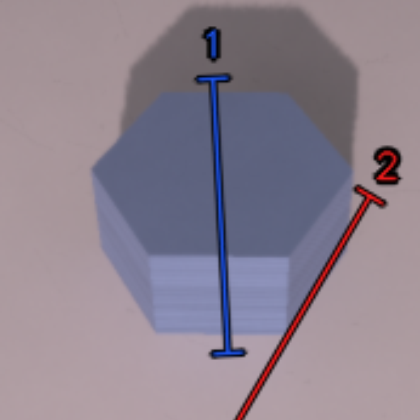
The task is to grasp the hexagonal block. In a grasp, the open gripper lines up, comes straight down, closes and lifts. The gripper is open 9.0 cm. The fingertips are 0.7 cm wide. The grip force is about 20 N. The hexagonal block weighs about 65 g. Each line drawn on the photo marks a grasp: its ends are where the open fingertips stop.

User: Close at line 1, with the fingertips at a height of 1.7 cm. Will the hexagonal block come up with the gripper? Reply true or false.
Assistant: true
